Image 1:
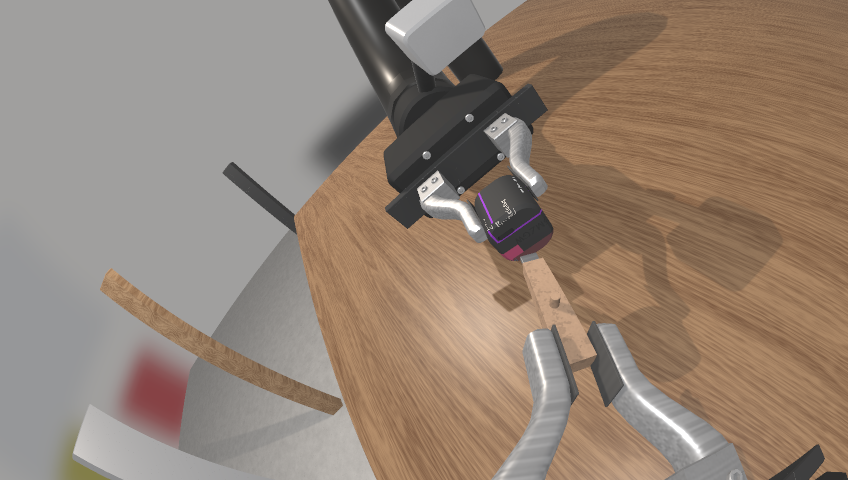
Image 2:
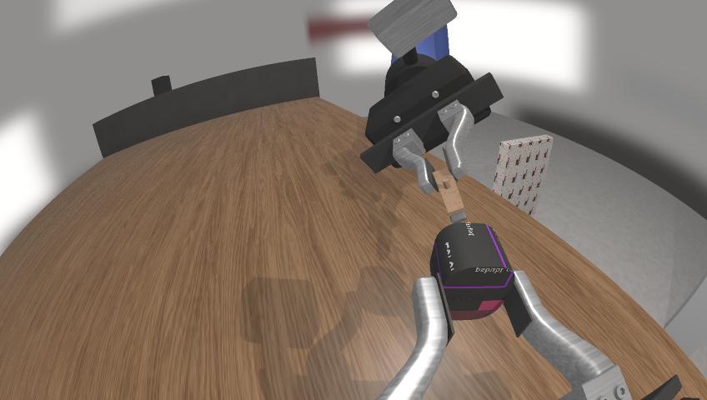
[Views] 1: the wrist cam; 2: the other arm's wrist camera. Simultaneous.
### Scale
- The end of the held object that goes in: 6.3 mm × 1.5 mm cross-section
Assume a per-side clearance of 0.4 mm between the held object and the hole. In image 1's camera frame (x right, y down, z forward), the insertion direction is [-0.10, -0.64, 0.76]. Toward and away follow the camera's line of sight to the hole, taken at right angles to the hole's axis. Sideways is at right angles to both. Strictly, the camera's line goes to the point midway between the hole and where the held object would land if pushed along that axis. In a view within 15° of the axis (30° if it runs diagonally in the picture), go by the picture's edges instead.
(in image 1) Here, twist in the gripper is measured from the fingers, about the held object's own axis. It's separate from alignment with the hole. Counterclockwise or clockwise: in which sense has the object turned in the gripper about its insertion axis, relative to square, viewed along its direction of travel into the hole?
Counterclockwise
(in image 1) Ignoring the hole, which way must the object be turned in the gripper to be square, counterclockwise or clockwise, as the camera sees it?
It must be turned clockwise in the gripper.
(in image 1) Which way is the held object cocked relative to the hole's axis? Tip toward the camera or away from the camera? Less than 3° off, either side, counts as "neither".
neither
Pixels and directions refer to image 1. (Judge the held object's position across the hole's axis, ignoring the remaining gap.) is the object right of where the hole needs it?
yes
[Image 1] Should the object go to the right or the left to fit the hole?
It should go to the left.
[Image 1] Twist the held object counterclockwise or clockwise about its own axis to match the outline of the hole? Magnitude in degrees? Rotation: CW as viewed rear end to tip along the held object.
Counterclockwise, 27°
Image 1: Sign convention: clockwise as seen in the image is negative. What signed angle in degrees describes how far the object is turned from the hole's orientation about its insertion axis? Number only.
-27
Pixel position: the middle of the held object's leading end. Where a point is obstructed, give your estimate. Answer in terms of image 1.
(528, 255)
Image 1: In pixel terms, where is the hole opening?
(506, 234)
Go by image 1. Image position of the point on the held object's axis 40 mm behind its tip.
(572, 353)
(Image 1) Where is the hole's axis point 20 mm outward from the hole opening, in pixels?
(523, 271)
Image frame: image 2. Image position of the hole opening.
(477, 238)
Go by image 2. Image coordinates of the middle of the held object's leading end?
(459, 221)
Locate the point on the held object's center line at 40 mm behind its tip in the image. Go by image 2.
(444, 178)
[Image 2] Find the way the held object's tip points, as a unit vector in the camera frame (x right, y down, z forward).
[-0.13, 0.52, -0.84]
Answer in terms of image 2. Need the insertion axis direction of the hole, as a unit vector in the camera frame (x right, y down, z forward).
[-0.13, 0.51, -0.85]
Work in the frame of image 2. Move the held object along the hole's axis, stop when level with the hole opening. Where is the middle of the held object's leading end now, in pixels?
(467, 242)
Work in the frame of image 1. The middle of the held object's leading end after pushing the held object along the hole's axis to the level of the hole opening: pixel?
(516, 232)
